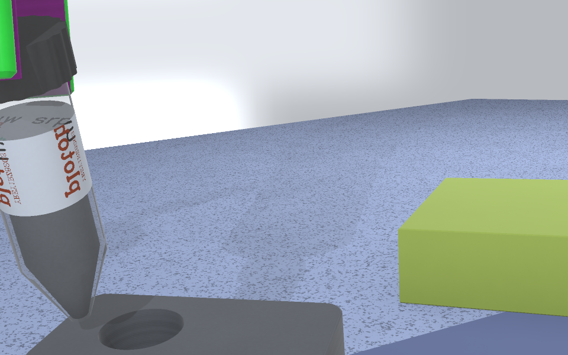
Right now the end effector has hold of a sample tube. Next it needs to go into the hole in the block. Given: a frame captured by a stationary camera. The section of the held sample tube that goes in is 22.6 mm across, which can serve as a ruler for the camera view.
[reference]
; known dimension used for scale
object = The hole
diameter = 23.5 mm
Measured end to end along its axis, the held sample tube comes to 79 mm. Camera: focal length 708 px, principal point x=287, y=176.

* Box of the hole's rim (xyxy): [98, 308, 184, 349]
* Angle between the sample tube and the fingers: 28.0°
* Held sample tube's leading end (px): x=80, y=315
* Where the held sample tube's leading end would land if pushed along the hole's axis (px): x=83, y=332
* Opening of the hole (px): x=141, y=328
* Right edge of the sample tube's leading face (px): x=90, y=312
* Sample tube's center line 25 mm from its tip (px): x=59, y=239
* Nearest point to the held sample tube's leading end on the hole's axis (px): x=138, y=310

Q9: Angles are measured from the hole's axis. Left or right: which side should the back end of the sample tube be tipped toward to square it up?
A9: Right

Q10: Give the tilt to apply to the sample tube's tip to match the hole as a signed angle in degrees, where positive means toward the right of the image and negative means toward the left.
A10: -4.2°

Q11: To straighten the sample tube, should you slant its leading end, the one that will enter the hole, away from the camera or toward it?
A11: toward

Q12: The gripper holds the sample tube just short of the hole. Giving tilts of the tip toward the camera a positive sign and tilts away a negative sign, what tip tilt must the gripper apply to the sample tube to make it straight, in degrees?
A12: +12.3°
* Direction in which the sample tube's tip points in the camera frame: [0.08, 0.87, 0.48]
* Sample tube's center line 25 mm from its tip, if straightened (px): x=65, y=229
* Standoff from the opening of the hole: 5.3 mm
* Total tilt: 13.0°
